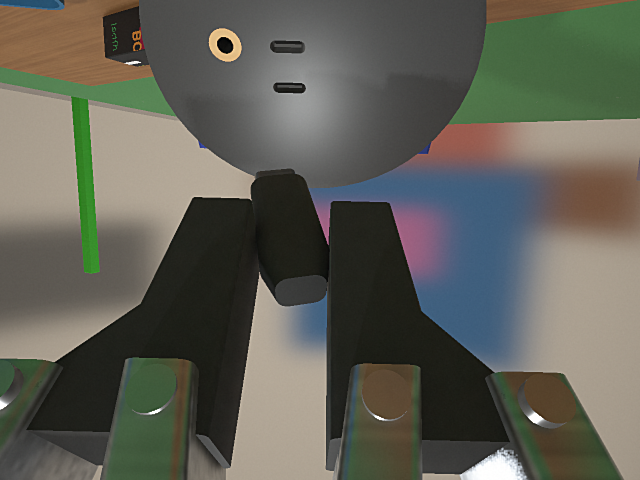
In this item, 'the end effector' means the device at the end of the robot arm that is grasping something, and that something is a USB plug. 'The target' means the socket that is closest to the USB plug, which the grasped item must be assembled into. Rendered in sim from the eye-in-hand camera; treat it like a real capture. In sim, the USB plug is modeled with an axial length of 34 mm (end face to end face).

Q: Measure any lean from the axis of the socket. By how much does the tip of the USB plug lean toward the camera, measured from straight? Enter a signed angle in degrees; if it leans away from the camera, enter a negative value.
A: -14°

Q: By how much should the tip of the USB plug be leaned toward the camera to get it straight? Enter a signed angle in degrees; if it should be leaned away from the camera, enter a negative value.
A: 14°

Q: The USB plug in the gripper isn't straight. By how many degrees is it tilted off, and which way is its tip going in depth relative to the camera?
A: 14°, tip away from the camera

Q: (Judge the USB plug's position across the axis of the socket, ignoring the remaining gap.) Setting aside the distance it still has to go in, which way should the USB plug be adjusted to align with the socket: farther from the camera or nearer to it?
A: Farther

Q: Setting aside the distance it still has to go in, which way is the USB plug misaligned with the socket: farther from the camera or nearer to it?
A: Nearer

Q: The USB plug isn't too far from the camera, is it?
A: No, it isn't.

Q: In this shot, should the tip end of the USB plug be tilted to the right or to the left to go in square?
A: It should be tilted to the right.

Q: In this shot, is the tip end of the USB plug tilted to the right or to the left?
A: It's tilted to the left.
